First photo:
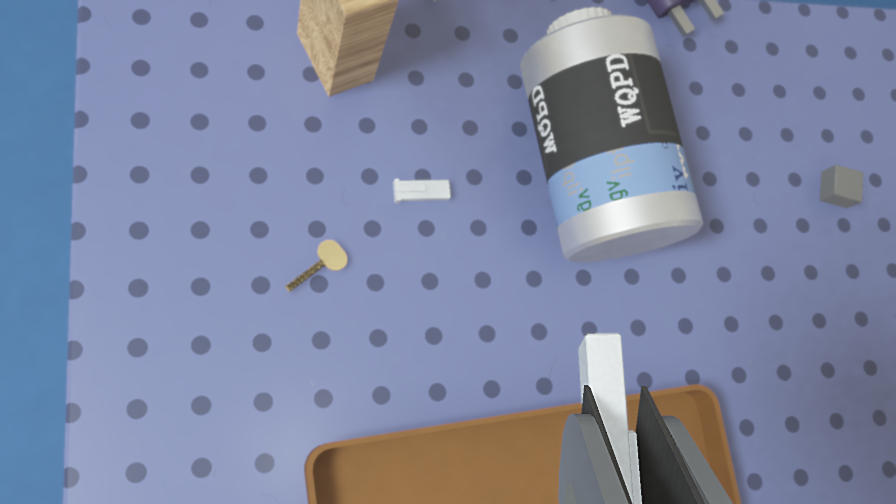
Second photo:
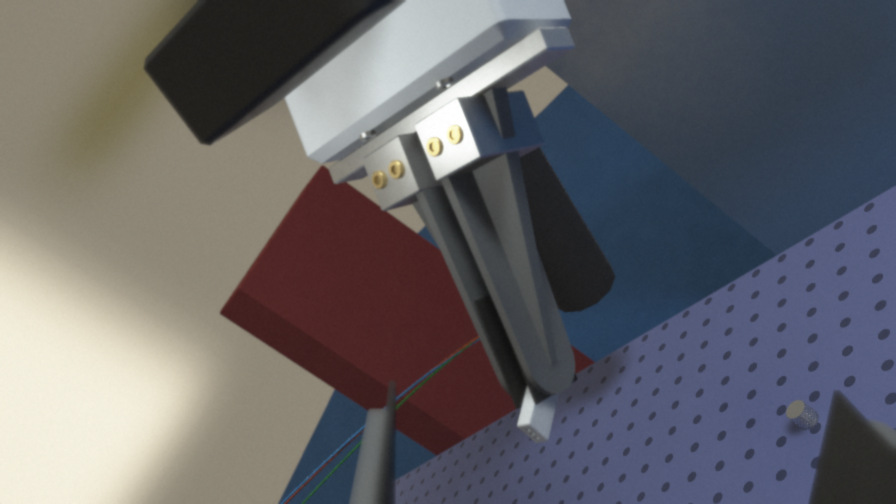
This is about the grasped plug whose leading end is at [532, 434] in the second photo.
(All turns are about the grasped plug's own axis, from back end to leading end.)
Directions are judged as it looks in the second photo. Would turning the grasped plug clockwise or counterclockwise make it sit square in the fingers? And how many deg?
Counterclockwise, 4 deg

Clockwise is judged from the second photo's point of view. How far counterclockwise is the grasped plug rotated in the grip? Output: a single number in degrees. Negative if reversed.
-4
